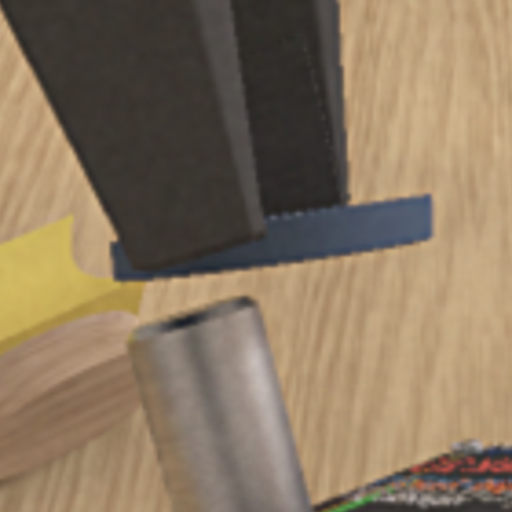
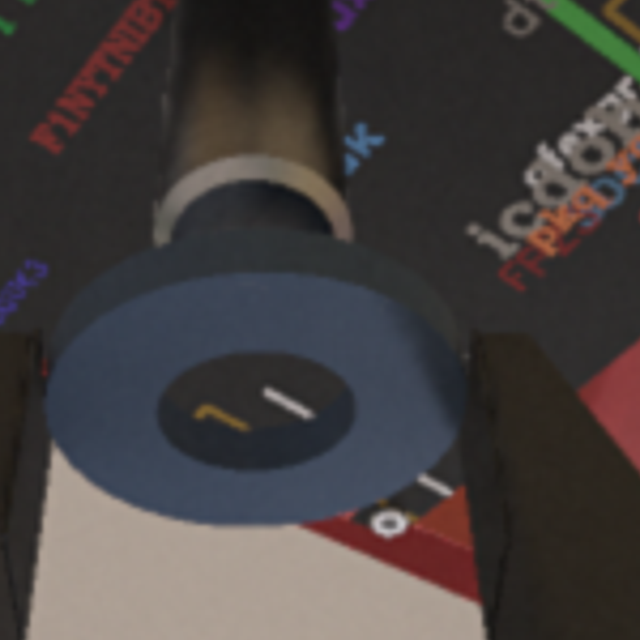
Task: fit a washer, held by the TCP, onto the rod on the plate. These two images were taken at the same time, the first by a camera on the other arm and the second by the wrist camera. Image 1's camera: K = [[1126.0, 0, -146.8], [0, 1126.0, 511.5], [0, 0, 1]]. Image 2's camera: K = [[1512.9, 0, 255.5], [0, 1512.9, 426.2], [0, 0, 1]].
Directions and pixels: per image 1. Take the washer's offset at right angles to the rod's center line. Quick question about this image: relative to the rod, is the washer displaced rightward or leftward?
It's displaced rightward.
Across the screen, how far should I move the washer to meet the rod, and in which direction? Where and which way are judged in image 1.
13.2 mm to the left
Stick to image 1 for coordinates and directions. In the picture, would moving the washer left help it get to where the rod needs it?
Yes
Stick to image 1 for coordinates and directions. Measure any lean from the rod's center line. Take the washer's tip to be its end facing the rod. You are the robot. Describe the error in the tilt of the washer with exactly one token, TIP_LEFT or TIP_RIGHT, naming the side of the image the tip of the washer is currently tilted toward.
TIP_LEFT
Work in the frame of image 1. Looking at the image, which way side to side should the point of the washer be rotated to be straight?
Right
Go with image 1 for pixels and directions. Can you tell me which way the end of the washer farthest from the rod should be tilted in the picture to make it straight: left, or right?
Left
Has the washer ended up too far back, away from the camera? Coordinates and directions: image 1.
No
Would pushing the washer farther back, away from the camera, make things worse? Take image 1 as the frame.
No
